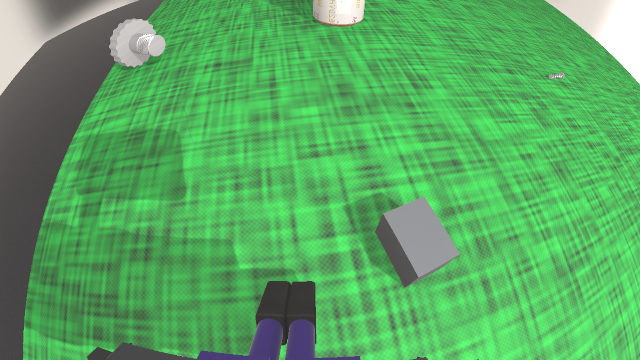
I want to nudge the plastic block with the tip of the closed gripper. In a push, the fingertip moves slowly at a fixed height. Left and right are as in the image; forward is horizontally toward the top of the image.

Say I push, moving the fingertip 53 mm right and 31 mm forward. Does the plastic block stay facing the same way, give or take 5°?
No.
